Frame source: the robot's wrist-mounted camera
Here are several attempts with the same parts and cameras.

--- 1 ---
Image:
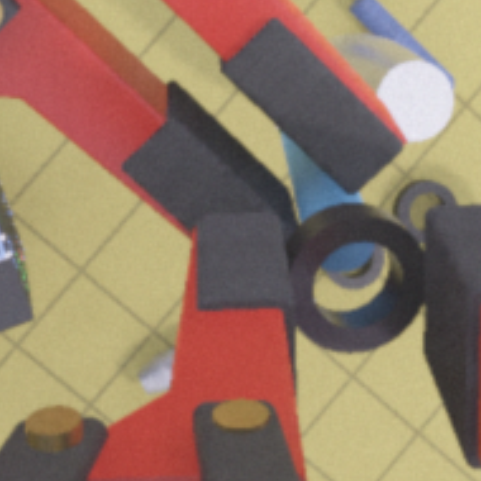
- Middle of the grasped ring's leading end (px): [345, 269]
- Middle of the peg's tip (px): [340, 240]
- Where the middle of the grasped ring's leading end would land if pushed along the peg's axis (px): [342, 259]
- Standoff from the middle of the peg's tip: 3.1 mm

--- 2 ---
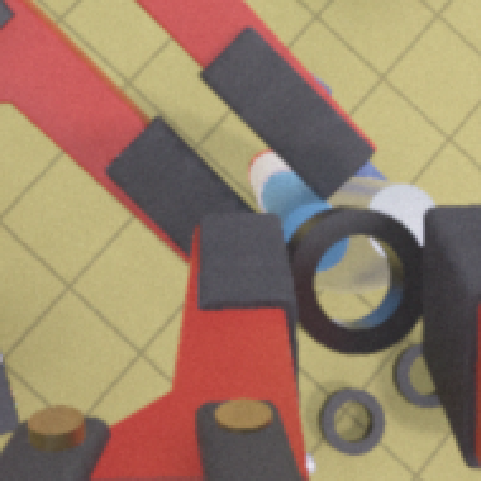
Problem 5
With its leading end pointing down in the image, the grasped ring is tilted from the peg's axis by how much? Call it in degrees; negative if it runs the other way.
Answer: 1
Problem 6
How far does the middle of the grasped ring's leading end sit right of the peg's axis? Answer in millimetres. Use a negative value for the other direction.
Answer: 3.5
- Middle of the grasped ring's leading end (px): [346, 275]
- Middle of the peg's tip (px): [314, 238]
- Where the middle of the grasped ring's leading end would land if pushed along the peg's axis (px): [341, 268]
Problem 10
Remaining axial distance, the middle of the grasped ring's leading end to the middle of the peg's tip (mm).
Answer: Unclear from nearly end-on: about 0 to 9 mm. A look from the side would help.
